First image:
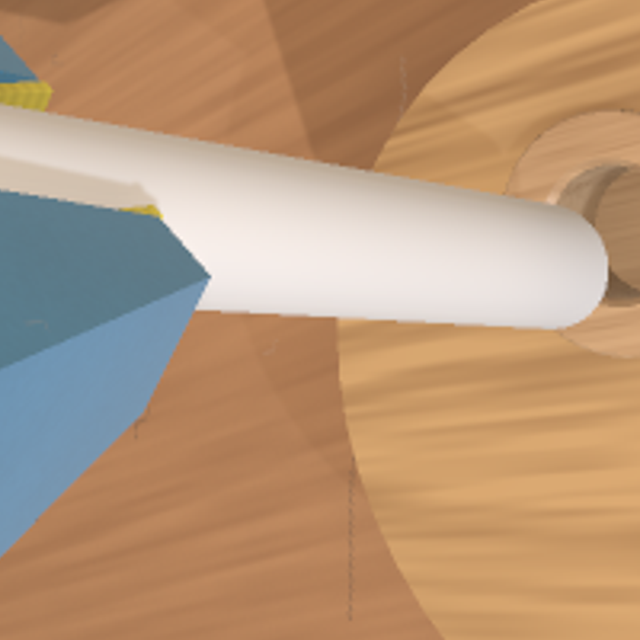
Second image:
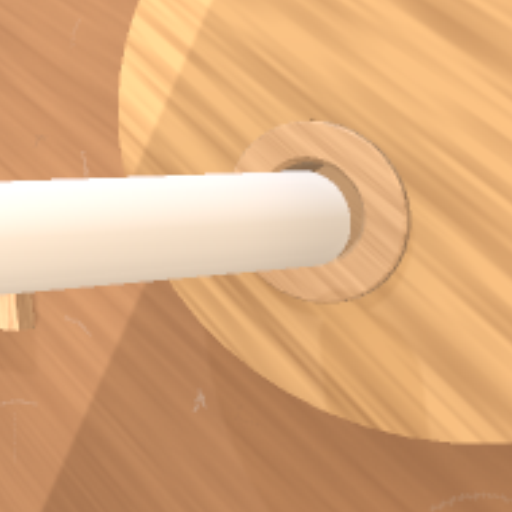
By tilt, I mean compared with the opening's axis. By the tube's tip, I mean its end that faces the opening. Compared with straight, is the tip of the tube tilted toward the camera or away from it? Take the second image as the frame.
The tip is tilted 7° toward the camera.
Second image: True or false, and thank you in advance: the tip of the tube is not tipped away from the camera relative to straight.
True
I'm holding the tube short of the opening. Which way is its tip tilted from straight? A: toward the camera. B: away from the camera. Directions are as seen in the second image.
A
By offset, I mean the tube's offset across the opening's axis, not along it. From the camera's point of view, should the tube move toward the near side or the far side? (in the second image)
Toward the far side.
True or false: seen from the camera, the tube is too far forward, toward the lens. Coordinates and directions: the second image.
True
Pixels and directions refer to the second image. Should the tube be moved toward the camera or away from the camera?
away from the camera
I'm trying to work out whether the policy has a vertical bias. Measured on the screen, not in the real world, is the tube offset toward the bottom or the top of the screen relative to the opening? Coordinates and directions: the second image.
Bottom
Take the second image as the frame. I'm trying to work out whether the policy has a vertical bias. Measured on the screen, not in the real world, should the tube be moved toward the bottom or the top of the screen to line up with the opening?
Top
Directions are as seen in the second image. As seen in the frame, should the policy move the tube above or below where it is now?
Above
